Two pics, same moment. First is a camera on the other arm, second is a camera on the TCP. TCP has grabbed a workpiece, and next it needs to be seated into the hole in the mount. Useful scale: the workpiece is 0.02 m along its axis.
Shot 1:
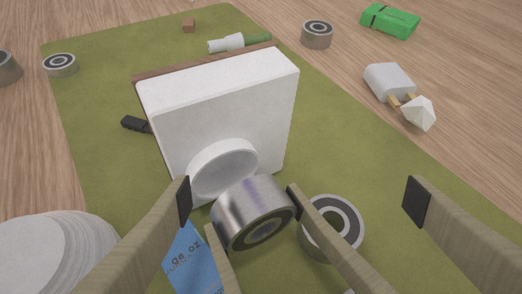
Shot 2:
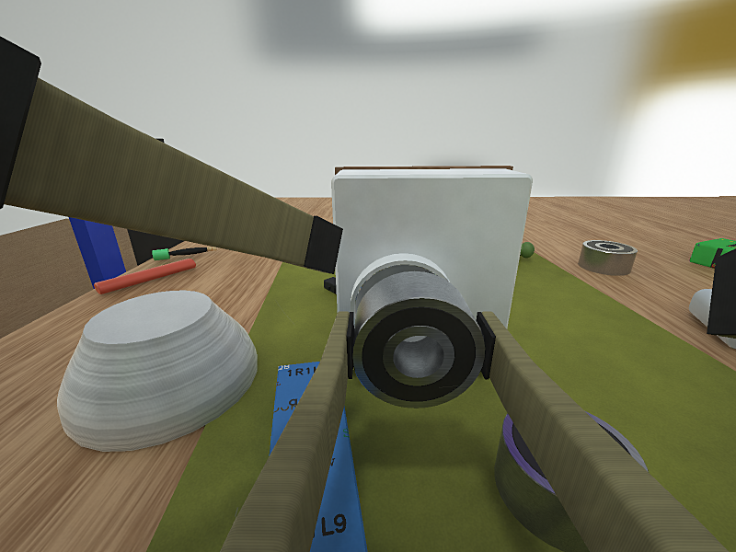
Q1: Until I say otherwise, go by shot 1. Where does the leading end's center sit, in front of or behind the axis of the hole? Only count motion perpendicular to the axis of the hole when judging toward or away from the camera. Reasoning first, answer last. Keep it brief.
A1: Shot 1: leading end at (245, 199), hole at (227, 175)
Shot 2: leading end at (411, 323), hole at (403, 310)
Let g be the gap along the axis, d the offset away from shot 1's camera, and s the offset to the right in shot 1
s ≈ 2.5 mm
In shot 1 it looks 16.0 mm out along the axis: 0.86 g + 0.52 d = 16.0
In shot 2 it looks 5.2 mm out along the axis: 0.48 g + 0.88 d - 0.04 s = 5.2
Solving: g = 22.3 mm, d = -6.2 mm
So: in front
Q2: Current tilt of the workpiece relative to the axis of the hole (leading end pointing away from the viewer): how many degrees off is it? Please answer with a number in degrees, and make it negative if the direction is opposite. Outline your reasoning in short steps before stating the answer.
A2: Leading end at (245, 199)
20 mm back along its center line: (263, 230)
If it were straight, that would be at (263, 230)
The difference has a component of 0.0 px toward the viewer
At about 0.61 px/mm, that's 0.0 / 0.61 = 0.0 mm
Its back end leans asin(0.0 / 20) = 0° that way
So: 0
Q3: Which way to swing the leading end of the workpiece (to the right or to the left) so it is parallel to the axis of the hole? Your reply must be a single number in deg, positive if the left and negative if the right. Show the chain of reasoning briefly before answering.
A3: Leading end at (245, 199)
20 mm back along its center line: (263, 230)
If it were straight, that would be at (263, 230)
The difference has a component of 0.0 px to the left
At about 2.0 px/mm, that's 0.0 / 2.0 = 0.0 mm
Its back end leans asin(0.0 / 20) = 0° that way
So: 0
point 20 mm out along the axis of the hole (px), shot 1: (241, 202)
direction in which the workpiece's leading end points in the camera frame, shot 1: [-0.49, -0.69, 0.54]
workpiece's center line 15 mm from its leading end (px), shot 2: (416, 347)
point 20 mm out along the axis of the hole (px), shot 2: (407, 335)
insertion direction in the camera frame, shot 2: [0.02, -0.38, 0.92]
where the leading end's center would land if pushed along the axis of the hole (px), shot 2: (406, 296)
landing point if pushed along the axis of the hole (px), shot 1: (228, 169)
